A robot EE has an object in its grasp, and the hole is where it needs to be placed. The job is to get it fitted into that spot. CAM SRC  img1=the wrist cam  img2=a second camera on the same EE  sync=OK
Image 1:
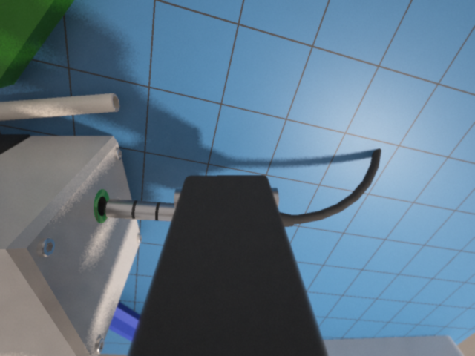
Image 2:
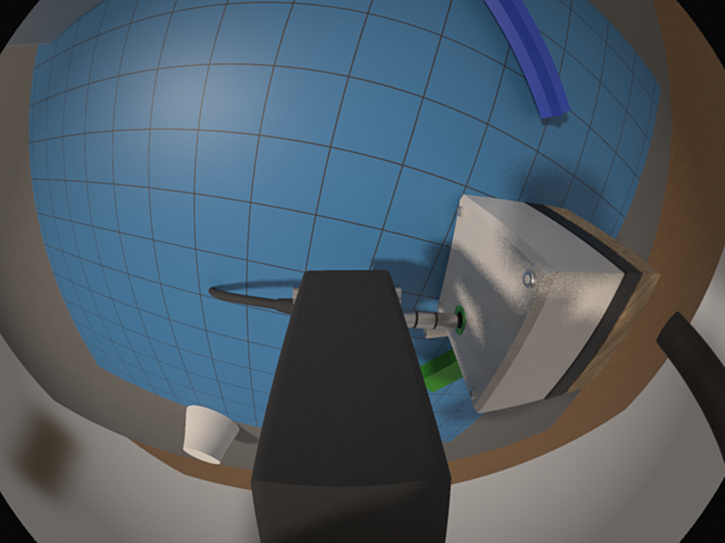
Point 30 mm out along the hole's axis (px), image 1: [191, 204]
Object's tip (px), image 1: [106, 207]
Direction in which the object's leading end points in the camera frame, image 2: [0.99, 0.12, 0.09]
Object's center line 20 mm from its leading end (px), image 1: [167, 212]
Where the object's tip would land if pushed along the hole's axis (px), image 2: [460, 321]

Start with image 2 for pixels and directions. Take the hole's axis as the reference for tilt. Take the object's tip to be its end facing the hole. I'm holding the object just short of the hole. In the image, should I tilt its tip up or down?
Up
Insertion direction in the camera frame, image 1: [-1.00, 0.01, -0.07]
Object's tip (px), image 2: [456, 322]
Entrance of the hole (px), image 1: [102, 206]
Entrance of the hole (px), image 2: [459, 319]
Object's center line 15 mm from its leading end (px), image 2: [419, 319]
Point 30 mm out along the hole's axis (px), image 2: [381, 321]
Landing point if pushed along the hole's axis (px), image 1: [100, 207]

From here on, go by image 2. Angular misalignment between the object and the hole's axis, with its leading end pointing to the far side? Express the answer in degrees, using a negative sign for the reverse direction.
5

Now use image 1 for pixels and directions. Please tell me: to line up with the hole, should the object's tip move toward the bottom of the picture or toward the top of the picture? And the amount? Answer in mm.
Up, 0.6 mm

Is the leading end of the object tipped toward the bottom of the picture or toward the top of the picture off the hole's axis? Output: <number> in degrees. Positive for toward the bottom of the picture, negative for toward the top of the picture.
-5

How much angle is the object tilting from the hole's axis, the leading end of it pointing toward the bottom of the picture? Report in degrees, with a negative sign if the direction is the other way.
-5
